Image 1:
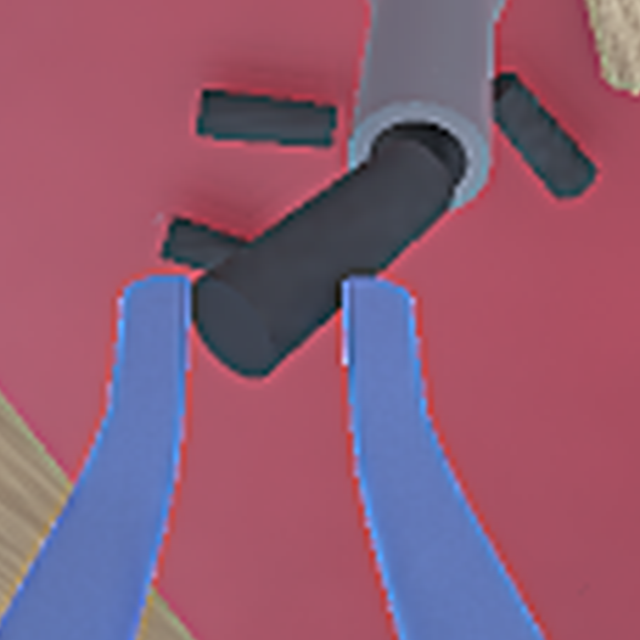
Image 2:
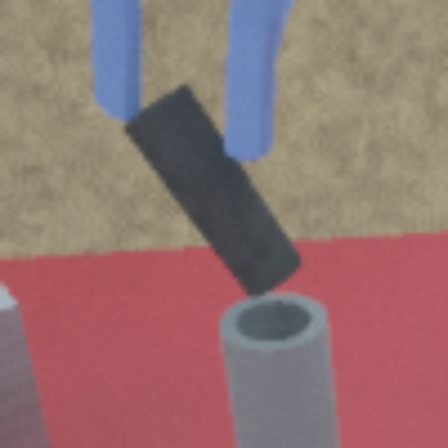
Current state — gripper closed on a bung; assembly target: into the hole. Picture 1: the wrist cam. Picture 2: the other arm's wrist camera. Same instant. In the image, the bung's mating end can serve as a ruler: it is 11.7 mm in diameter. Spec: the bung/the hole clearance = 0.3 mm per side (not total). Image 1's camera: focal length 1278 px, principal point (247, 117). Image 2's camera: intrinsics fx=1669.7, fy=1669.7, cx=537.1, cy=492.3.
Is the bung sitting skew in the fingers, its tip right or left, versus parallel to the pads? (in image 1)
right

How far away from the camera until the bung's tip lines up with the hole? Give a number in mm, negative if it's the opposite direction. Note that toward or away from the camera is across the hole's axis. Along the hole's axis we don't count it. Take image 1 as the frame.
2.3

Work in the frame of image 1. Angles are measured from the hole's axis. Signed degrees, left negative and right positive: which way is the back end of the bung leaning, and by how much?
-32°
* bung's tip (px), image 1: (416, 179)
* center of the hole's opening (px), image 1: (417, 160)
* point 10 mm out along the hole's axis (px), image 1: (412, 211)
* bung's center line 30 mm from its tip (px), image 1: (249, 312)
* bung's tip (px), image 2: (276, 279)
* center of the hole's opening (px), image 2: (273, 321)
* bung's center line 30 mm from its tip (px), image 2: (167, 123)
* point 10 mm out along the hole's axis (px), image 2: (267, 268)
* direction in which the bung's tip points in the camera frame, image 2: [0.51, 0.77, 0.39]
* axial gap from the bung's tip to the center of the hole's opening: 6.7 mm
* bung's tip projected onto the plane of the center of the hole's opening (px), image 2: (280, 314)
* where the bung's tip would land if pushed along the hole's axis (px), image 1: (419, 146)

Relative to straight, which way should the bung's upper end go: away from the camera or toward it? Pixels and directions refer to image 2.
Its upper end should go toward the camera.
